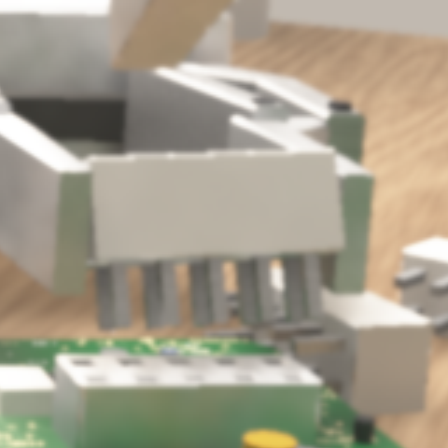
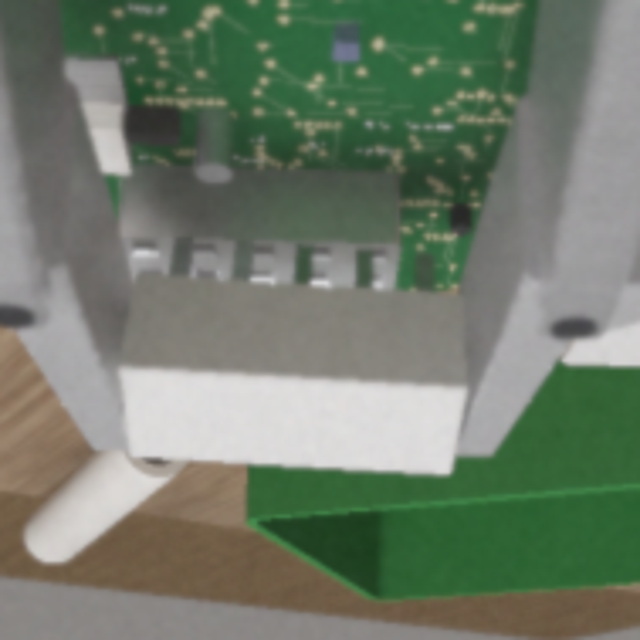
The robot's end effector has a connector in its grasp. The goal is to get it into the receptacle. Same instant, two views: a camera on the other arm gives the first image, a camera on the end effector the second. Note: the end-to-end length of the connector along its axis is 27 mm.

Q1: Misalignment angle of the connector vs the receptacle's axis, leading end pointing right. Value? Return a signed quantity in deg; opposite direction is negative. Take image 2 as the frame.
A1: 3.0

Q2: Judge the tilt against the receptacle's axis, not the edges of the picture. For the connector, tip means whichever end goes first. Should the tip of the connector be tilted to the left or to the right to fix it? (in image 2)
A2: The tip should be tilted to the left.

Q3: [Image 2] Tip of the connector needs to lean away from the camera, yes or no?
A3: No

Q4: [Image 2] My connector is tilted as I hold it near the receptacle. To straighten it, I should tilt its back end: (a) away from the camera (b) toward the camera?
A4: a

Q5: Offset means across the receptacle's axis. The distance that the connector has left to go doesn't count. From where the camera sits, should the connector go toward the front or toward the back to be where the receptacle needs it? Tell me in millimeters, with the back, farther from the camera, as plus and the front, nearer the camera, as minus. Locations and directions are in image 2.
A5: +7.9 mm

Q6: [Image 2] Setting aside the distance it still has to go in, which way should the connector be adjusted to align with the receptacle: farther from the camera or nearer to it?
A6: Farther

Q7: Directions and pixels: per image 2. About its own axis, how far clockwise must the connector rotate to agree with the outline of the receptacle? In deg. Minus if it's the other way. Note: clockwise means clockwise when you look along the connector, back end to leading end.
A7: 0.0

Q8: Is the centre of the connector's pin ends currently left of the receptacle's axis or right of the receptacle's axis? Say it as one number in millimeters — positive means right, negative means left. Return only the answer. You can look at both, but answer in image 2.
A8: 6.0
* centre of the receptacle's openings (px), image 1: (187, 369)
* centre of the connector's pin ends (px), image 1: (210, 325)
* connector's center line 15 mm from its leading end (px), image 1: (202, 231)
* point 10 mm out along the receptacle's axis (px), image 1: (192, 307)
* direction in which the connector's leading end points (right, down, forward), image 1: [0.06, 0.98, -0.19]
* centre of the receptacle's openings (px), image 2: (261, 265)
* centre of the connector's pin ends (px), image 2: (304, 273)
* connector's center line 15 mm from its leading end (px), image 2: (298, 355)
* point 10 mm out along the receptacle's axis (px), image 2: (259, 329)
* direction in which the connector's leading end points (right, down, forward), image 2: [0.01, -0.79, 0.62]
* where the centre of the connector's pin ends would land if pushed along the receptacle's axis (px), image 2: (304, 240)
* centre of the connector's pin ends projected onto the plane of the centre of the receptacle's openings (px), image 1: (208, 354)

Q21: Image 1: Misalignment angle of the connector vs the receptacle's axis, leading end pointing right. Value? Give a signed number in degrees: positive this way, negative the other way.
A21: 9.3

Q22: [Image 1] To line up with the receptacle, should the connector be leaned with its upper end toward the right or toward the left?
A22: Its upper end should be leaned toward the right.
